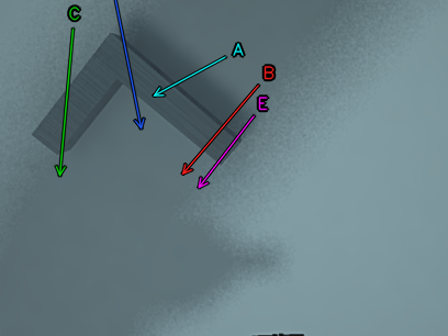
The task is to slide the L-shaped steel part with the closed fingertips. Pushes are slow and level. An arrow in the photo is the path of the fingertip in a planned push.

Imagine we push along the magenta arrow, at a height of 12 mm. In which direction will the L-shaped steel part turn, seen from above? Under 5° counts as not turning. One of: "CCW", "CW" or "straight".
CW
